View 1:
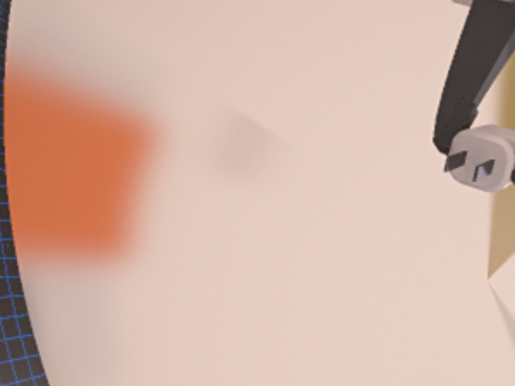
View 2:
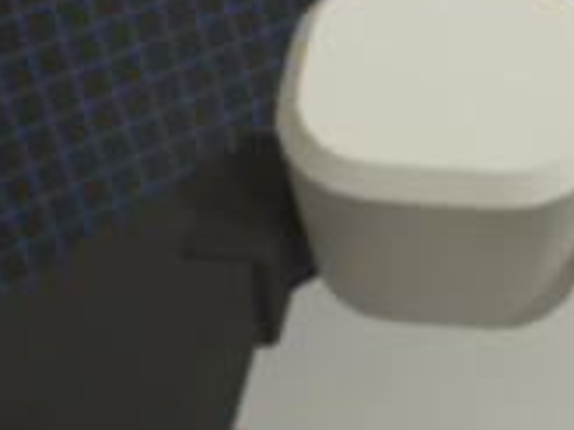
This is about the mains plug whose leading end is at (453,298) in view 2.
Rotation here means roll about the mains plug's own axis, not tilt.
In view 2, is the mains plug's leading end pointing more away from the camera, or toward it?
away

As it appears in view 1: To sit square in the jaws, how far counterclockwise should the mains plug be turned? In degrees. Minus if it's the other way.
-5.0

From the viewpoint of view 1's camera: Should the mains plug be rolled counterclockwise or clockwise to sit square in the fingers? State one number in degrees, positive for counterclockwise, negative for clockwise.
-5.0

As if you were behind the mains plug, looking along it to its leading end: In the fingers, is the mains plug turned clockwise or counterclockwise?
clockwise

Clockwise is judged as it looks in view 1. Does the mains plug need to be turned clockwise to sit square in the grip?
yes
